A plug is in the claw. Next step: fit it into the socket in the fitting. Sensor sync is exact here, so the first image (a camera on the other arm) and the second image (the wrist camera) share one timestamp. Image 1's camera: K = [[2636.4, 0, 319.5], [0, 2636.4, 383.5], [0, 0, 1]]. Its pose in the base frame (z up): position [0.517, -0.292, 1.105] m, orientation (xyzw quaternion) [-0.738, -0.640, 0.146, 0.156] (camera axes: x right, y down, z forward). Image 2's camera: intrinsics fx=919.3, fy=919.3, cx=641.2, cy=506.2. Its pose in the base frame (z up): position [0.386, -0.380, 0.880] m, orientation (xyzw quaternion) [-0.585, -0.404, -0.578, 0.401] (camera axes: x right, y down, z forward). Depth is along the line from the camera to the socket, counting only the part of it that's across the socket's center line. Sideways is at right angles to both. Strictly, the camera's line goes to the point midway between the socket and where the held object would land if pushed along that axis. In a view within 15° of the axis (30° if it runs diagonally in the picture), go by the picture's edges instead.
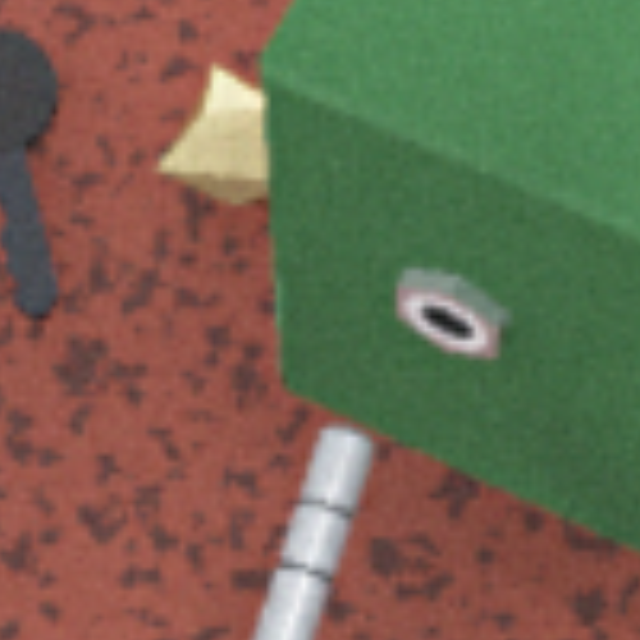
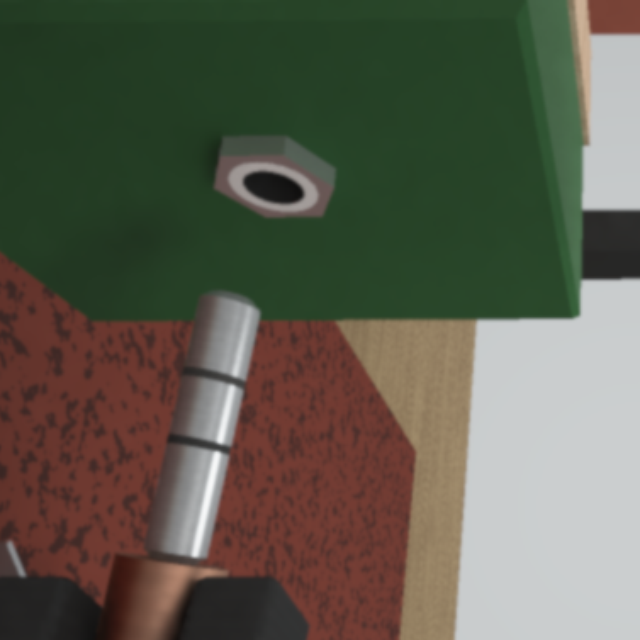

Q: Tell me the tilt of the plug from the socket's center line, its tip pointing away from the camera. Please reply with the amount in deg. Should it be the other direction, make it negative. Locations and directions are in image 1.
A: -8
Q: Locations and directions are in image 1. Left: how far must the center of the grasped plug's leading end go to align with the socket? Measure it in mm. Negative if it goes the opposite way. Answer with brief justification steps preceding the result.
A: Tip at [351, 431], socket at [446, 322]
Gap along the axis ≈ 16.5 mm
Pushed straight in, it lands at [415, 314]
Its miss has a component of 31.5 px left
Scale that way ≈ 8.73 px/mm
Offset = 31.5 / 8.73 = 3.6 mm
=> -3.6
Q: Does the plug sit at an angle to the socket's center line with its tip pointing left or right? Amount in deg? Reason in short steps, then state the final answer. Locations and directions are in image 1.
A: Tip at [351, 431]
20 mm back along its center line: [296, 599]
If it were straight, that would be at [269, 581]
The difference has a component of 32.6 px right
At about 9.06 px/mm, that's 32.6 / 9.06 = 3.6 mm
Its back end leans asin(3.6 / 20) = 10° that way, so its tip points left
=> 10 degrees left
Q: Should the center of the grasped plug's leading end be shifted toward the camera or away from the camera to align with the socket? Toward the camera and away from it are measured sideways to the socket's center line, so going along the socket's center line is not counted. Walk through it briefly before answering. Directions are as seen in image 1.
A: Image 1: tip at [351, 431], socket at [446, 322]
Image 2: tip at [232, 297], socket at [274, 187]
Let g be the gap along the axis, d the offset away from image 1's camera, and s the offset to the right in image 1
s ≈ -3.6 mm
In image 1 it looks 15.9 mm out along the axis: 0.91 g + 0.41 d = 15.9
In image 2 it looks -3.0 mm across the axis (right is positive): -0.97 d + 0.24 s = -3.0
Solving: g = 16.5 mm, d = 2.2 mm
=> toward
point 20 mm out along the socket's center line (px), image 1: [368, 466]
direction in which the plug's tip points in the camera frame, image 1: [0.30, -0.92, 0.23]
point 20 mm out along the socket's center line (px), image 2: [256, 341]
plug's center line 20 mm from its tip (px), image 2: [193, 471]
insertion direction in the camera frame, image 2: [0.00, -0.97, 0.25]
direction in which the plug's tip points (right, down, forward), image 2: [0.17, -0.98, 0.09]
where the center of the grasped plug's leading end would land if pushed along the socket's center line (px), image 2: [247, 168]
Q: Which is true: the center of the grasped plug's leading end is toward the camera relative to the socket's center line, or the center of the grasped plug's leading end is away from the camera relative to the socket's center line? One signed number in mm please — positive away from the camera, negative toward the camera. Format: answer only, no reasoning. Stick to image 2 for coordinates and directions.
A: -2.9
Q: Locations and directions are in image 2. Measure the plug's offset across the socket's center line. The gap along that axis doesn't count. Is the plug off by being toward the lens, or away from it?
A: Toward the lens, 2.9 mm.
